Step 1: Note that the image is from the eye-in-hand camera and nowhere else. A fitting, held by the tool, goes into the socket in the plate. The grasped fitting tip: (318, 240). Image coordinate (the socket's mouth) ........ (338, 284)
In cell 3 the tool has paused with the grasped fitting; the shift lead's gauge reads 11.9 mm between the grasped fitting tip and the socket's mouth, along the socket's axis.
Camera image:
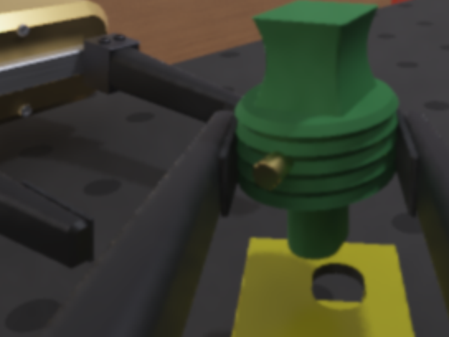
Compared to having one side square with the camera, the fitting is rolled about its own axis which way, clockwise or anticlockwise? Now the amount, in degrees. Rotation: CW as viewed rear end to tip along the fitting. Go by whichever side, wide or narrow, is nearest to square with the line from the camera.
21° clockwise

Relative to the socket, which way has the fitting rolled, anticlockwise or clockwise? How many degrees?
21° clockwise

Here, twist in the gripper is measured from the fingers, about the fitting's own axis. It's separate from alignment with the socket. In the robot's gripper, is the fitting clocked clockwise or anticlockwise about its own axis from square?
Clockwise

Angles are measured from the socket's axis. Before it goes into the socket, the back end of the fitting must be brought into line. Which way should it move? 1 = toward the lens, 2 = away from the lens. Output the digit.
1

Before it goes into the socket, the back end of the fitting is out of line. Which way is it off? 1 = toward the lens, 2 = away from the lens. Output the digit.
2

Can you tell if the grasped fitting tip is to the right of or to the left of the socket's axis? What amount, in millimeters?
5.3 mm left

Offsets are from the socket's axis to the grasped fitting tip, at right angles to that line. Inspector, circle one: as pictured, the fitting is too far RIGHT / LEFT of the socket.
Left

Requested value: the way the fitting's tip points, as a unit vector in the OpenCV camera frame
[0.00, 0.97, 0.24]

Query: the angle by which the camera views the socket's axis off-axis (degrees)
55

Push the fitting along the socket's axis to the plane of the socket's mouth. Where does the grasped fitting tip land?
(315, 285)
